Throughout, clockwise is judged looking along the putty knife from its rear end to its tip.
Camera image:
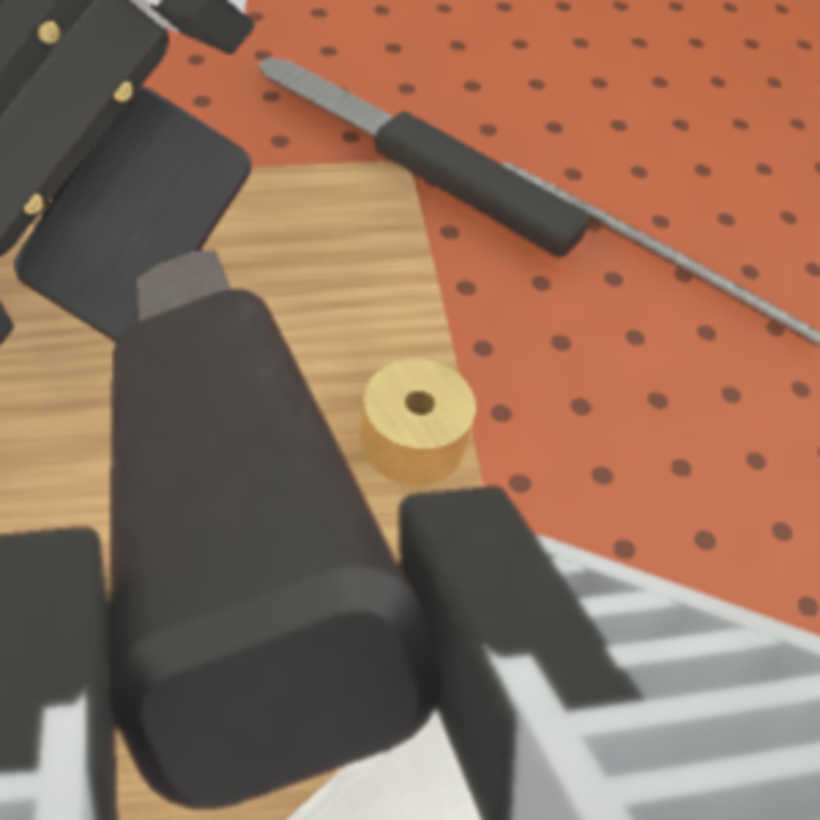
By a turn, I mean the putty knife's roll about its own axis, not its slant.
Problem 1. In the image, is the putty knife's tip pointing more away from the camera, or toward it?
Away

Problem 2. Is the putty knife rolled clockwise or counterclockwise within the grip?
Counterclockwise
